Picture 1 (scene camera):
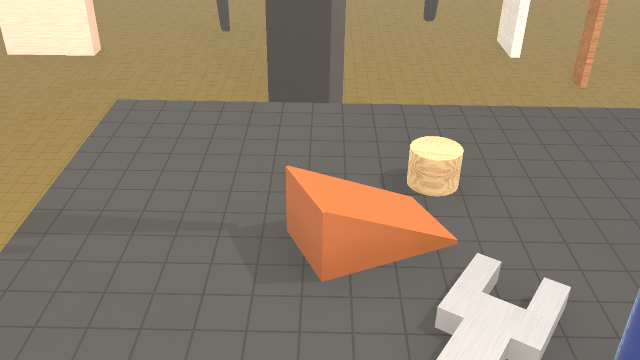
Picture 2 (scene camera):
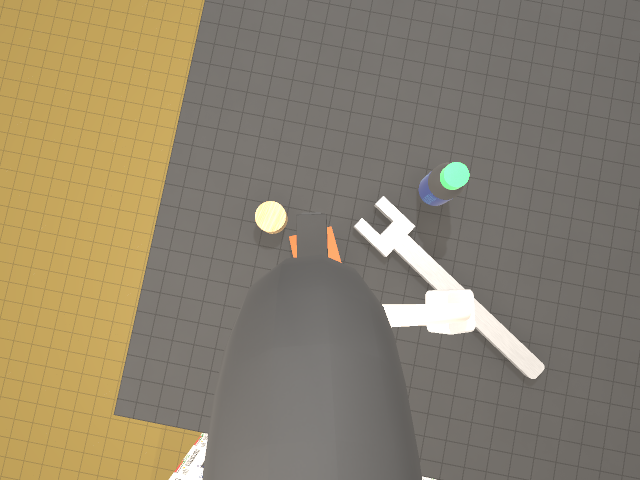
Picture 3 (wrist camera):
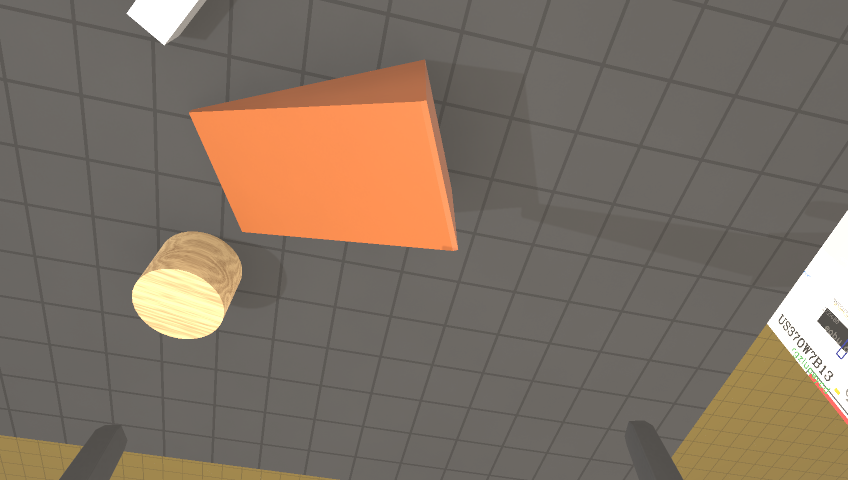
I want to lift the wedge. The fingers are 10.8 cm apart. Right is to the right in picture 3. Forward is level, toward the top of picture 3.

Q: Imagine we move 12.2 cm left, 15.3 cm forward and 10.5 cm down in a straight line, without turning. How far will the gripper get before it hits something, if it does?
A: All the way
